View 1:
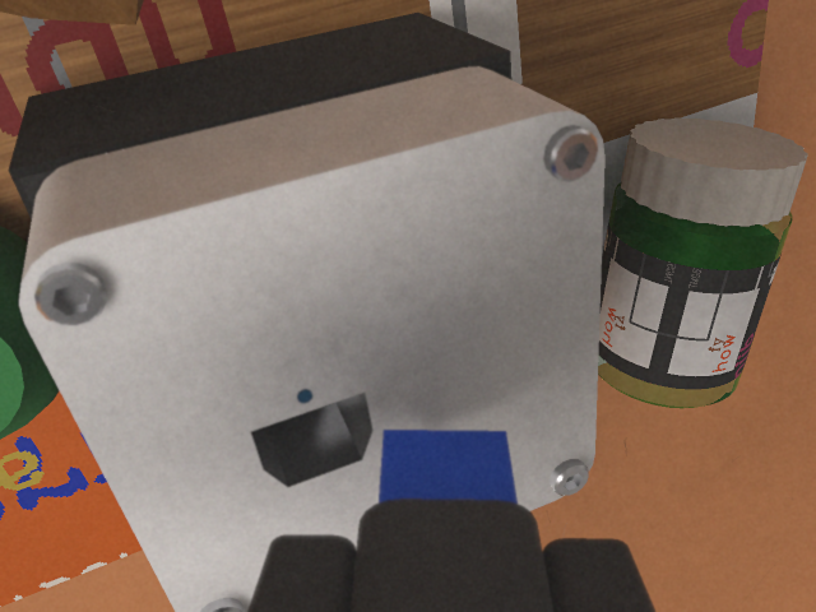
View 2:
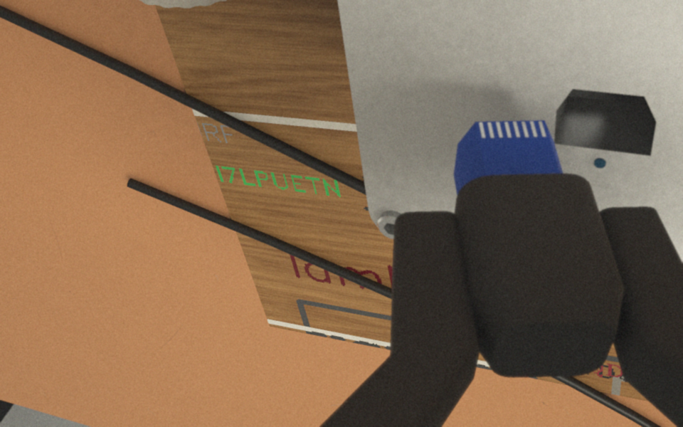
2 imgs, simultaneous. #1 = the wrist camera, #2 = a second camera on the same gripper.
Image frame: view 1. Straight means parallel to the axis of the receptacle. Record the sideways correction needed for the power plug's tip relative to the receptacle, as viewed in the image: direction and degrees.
Left, 20°
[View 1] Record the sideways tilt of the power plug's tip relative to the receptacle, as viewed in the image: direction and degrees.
Right, 20°
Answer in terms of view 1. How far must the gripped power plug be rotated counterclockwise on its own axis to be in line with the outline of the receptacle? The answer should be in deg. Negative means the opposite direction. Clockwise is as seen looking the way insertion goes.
8
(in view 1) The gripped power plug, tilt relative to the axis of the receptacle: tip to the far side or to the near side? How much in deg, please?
8° to the far side
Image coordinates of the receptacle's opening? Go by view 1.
(317, 443)
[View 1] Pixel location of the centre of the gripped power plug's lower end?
(443, 463)
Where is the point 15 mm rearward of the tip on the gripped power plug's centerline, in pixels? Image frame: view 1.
(447, 557)
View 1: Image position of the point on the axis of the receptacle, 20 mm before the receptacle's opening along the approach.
(362, 556)
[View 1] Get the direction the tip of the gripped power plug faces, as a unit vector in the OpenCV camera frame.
[0.02, -0.50, 0.86]
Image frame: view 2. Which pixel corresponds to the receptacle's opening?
(604, 122)
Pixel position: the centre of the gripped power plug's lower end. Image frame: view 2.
(504, 147)
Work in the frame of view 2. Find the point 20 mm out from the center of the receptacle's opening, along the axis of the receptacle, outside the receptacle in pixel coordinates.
(585, 204)
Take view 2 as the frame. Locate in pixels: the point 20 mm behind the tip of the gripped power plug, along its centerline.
(526, 242)
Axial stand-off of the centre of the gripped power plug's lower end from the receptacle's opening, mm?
10.5 mm
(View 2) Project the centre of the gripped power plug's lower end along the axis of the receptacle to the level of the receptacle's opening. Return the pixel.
(518, 107)
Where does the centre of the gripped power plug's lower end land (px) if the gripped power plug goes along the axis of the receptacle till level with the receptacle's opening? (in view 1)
(414, 414)
